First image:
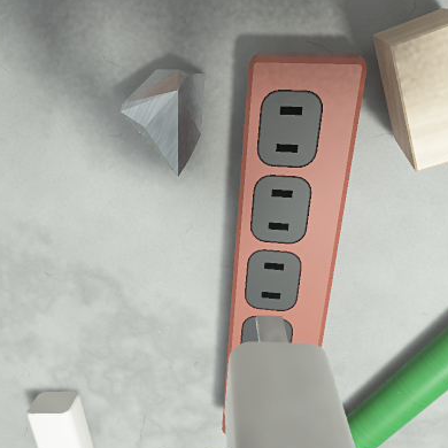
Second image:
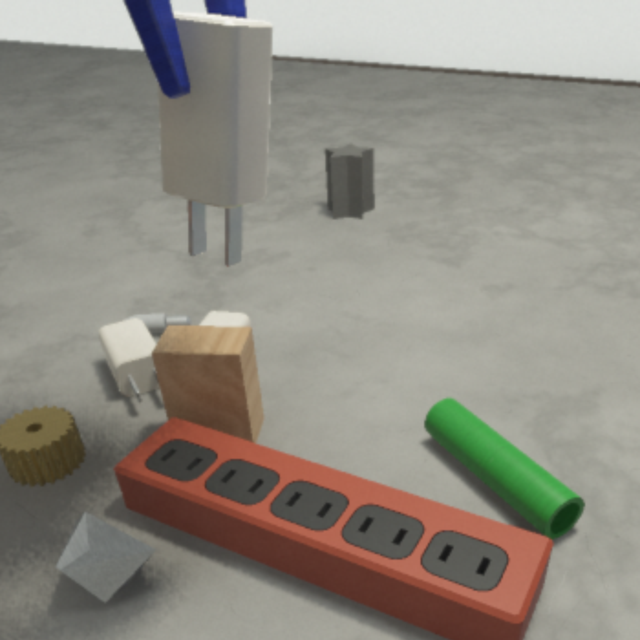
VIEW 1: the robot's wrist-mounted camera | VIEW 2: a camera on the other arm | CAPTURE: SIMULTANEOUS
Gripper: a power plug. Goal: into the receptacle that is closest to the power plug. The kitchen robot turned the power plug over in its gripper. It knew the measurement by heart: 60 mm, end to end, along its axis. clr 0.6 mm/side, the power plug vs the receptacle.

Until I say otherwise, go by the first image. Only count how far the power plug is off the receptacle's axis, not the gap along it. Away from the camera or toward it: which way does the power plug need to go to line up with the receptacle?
toward
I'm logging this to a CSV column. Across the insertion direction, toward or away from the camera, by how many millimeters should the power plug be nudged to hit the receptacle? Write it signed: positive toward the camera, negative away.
5
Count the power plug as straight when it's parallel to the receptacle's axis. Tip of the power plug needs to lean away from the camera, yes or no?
Yes
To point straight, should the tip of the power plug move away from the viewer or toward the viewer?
away
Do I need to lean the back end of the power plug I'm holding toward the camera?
Yes.
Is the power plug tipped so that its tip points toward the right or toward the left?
Its tip points toward the left.
